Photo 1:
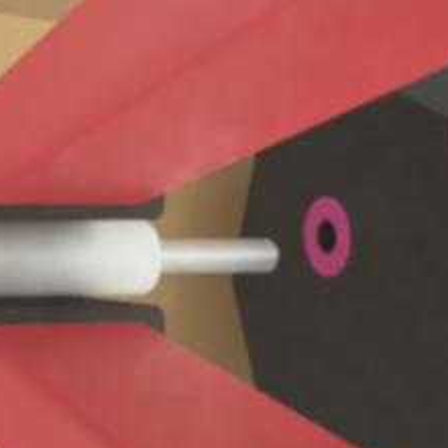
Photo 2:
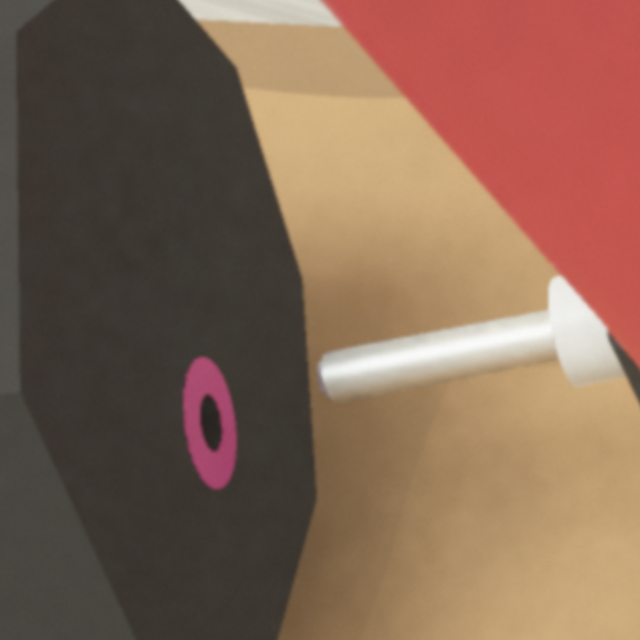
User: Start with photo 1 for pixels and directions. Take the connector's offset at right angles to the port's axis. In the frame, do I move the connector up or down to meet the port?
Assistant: up
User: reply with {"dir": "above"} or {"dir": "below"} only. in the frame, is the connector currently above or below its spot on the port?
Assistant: {"dir": "below"}
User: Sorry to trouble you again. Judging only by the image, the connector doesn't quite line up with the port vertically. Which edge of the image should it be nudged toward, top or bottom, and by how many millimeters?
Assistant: Top, 2.1 mm
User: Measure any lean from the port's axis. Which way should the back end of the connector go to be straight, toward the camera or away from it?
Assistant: Away from the camera, by 8°.
